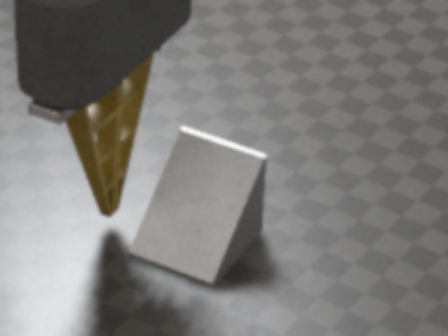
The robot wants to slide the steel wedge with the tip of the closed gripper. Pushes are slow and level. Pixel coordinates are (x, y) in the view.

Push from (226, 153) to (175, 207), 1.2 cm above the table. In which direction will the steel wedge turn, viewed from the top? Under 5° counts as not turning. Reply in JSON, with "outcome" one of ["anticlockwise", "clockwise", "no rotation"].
{"outcome": "anticlockwise"}
